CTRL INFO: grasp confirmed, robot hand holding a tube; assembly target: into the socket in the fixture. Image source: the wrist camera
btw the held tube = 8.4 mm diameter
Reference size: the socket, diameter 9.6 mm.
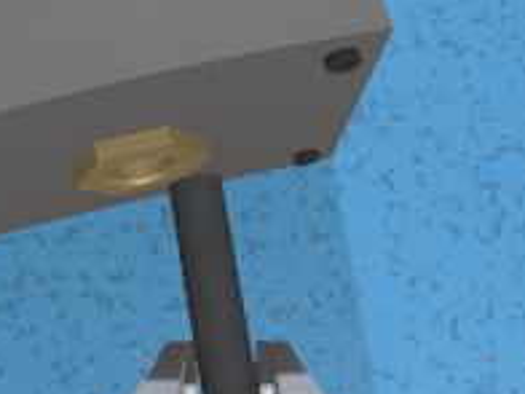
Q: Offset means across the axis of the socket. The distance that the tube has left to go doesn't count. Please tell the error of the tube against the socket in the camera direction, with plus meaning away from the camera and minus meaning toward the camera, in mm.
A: +9.6 mm
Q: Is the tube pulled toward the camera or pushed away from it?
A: pushed
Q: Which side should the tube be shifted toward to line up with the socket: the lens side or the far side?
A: the lens side
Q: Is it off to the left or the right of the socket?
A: right
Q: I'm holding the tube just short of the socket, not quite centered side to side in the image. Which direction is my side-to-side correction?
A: Leftward.
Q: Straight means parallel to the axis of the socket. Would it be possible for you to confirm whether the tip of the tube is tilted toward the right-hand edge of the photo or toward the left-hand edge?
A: It is tilted toward the right-hand edge.
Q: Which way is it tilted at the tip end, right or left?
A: right
